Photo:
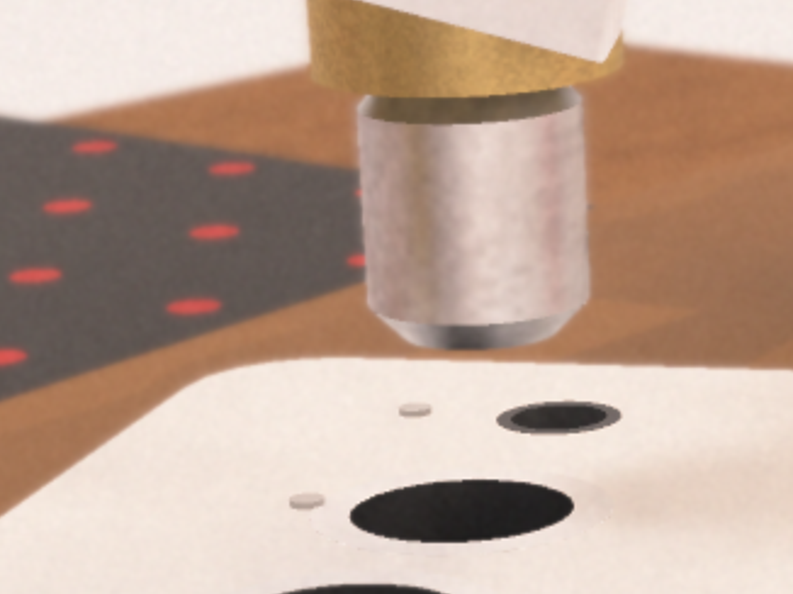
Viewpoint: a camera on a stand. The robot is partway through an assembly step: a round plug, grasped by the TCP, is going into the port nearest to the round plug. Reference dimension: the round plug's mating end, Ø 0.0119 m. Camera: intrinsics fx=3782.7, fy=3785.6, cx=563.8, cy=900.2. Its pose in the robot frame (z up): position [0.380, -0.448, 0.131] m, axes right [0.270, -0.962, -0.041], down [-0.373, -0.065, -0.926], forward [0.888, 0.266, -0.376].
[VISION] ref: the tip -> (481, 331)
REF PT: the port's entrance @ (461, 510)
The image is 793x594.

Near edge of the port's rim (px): (463, 543)
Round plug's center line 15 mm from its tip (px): (466, 49)
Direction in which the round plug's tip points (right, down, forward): [0.04, 0.93, 0.38]
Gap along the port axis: 10.3 mm
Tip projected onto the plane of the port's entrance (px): (490, 517)
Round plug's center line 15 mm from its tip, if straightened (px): (466, 49)
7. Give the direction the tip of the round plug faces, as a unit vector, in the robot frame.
[0.00, 0.00, -1.00]
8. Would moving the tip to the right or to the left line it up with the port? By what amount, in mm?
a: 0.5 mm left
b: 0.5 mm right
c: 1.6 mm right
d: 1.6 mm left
d
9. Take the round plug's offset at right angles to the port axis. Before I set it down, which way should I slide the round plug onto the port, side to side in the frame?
Left
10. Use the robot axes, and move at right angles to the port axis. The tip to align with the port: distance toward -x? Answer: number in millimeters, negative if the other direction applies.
-1.0
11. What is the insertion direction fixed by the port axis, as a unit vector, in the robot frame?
[0.00, 0.00, -1.00]
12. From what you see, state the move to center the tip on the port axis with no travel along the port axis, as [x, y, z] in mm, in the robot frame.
[1.0, 1.9, 0.0]
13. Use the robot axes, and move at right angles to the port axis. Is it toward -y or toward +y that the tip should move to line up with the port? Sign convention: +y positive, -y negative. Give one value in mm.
1.9
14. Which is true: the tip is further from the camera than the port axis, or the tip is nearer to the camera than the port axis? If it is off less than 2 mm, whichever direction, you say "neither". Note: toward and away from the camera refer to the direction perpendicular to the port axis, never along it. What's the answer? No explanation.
neither
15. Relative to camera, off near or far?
Near
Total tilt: 0°
